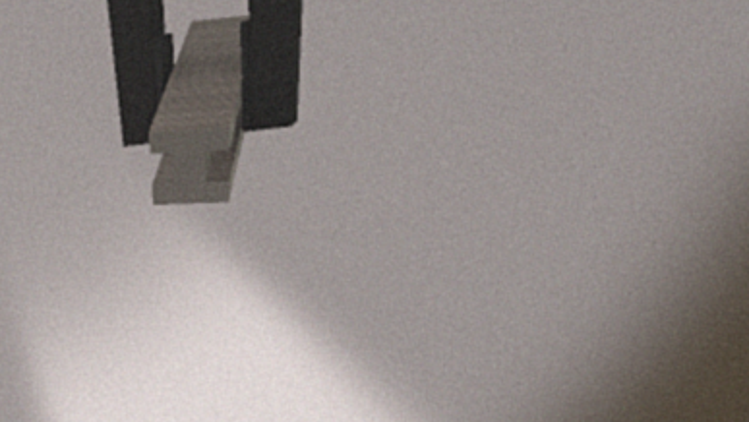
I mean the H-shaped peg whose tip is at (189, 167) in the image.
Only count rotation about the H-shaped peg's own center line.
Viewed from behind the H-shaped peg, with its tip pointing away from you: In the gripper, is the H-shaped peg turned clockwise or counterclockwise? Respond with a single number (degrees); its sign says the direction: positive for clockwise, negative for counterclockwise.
-5

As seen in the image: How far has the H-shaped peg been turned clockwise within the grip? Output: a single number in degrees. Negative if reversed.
+5

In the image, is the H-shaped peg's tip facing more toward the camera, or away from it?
toward

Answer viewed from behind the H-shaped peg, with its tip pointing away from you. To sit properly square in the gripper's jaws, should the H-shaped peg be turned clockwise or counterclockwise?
clockwise
